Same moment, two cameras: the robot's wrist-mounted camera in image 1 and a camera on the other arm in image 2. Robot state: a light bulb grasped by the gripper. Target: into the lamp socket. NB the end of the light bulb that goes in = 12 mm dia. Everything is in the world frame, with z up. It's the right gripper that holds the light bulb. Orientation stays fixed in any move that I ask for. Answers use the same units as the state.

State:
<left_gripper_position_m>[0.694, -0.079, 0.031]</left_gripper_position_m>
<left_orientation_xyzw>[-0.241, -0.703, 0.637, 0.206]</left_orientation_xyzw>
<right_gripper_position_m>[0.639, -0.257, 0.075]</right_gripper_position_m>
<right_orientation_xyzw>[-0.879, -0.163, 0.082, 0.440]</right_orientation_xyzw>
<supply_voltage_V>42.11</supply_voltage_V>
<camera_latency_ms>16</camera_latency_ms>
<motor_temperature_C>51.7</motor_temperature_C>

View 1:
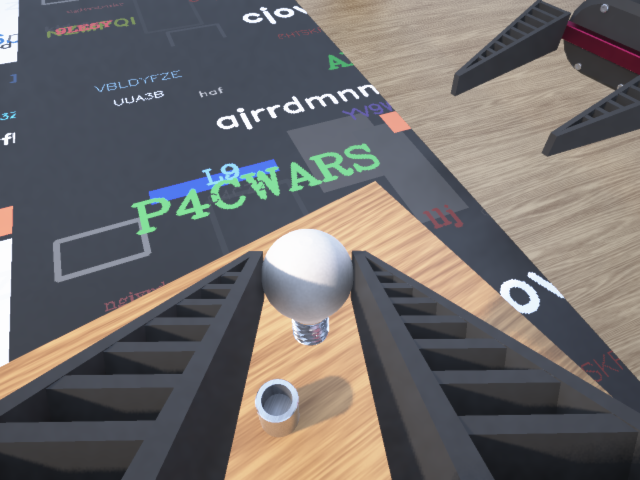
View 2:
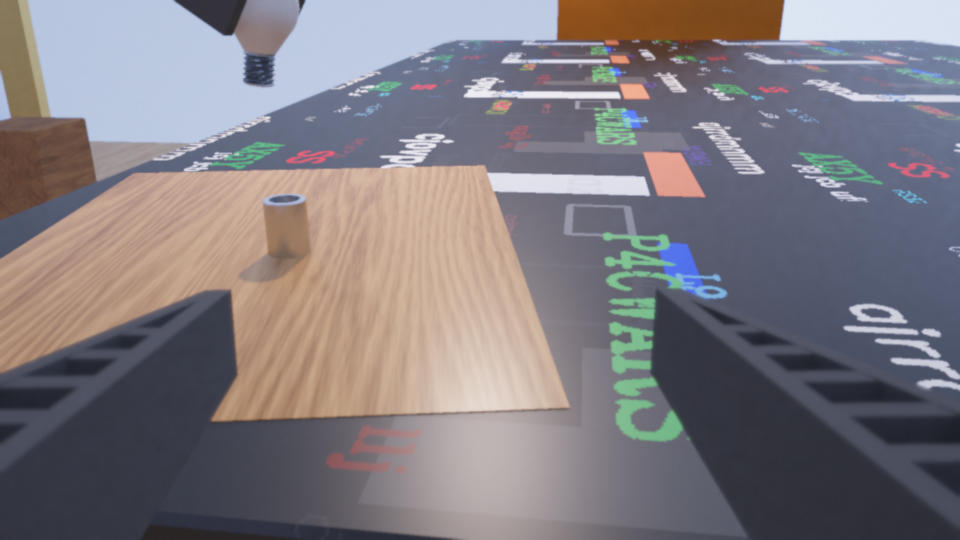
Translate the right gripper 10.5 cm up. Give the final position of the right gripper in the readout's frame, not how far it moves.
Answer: [0.639, -0.257, 0.180]
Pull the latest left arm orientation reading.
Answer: [-0.241, -0.703, 0.637, 0.206]
